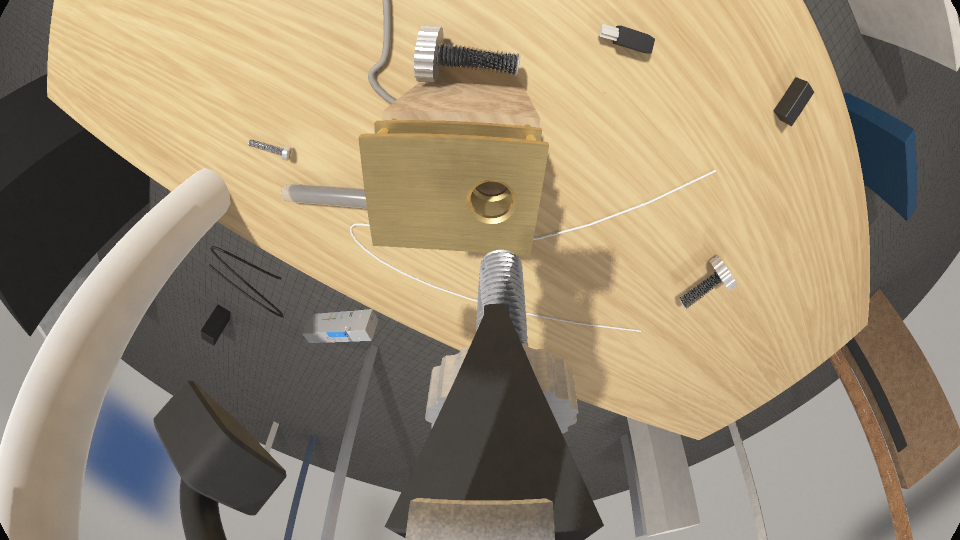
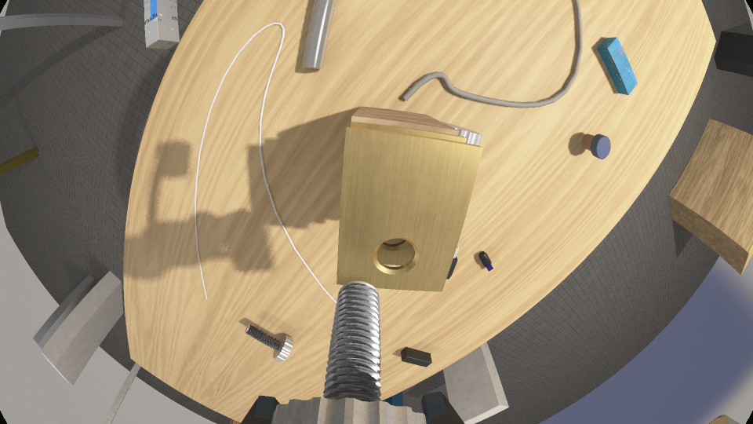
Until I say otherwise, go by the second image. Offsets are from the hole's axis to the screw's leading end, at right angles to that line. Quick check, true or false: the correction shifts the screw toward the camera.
True
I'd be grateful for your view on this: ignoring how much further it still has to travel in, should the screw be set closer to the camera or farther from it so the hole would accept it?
closer
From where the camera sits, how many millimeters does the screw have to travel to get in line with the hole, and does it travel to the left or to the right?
19.1 mm, to the right
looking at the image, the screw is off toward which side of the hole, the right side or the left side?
the left side
